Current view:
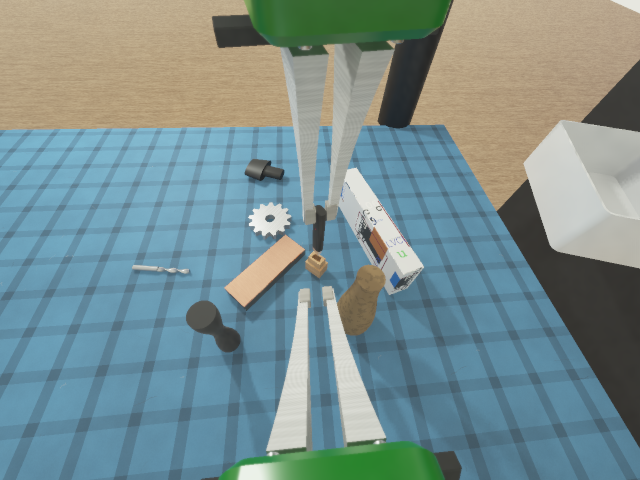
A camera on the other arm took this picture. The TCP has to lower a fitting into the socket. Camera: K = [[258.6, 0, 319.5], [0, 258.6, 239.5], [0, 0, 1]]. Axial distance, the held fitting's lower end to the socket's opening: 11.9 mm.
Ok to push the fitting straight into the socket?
No. Turn the fitting 18° counterclockwise, as seen from its top. Then push it straight in.
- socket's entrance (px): [316, 257]
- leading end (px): [317, 251]
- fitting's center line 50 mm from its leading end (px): [319, 218]
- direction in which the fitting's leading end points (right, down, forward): [-0.04, 0.56, 0.83]
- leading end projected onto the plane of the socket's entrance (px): [316, 257]
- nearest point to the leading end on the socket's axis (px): [317, 251]
